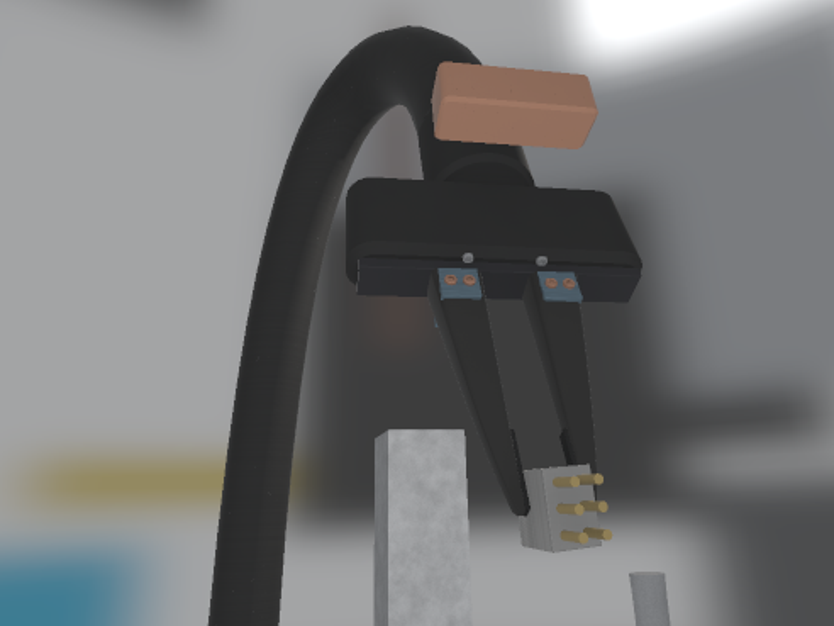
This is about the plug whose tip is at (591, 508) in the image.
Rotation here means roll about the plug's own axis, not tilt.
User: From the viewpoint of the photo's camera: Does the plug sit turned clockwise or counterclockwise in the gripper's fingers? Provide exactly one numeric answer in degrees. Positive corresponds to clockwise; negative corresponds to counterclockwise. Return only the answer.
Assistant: -4
